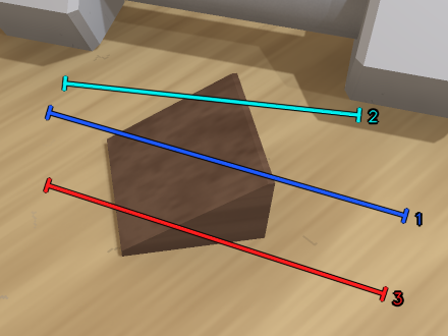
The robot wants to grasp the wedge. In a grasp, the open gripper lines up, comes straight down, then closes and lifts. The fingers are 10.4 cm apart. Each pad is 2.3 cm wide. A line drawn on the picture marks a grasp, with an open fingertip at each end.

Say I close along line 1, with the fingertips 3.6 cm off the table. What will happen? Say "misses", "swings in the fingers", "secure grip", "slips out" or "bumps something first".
misses
